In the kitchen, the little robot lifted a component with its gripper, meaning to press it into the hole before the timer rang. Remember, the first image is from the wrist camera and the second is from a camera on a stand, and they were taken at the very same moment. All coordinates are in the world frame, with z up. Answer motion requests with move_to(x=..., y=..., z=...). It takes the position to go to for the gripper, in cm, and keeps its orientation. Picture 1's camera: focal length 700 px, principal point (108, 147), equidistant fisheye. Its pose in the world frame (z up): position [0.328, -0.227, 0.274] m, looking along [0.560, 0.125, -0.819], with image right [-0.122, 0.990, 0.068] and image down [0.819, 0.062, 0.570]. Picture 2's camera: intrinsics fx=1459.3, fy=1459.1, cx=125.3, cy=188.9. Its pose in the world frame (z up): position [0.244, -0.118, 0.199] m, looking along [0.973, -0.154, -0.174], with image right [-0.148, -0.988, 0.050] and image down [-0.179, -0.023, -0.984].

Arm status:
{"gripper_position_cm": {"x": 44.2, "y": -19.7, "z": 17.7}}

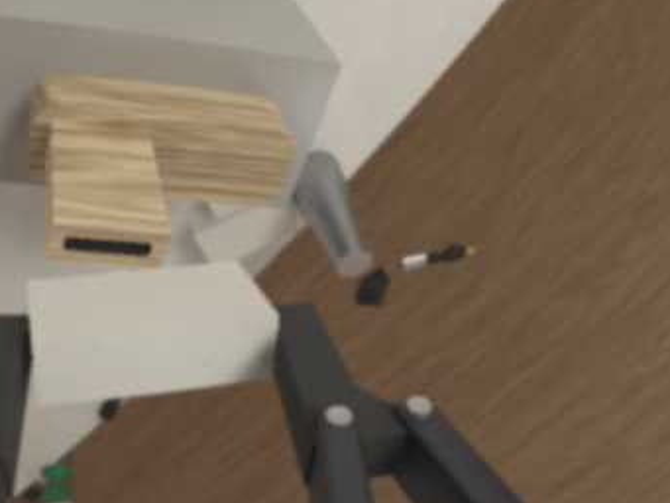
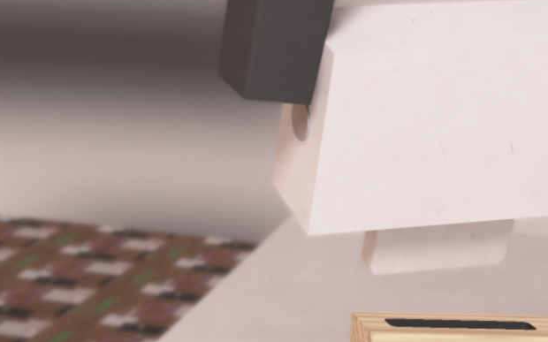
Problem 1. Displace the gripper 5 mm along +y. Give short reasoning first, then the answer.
Now at {"x": 44.2, "y": -19.7, "z": 17.7}
Move by {"x": 0.0, "y": 0.5, "z": 0.0}
x: 44.2 + 0.0 = 44.2
y: -19.7 + 0.5 = -19.2
z: 17.7 + 0.0 = 17.7
Answer: move_to(x=44.2, y=-19.2, z=17.7)
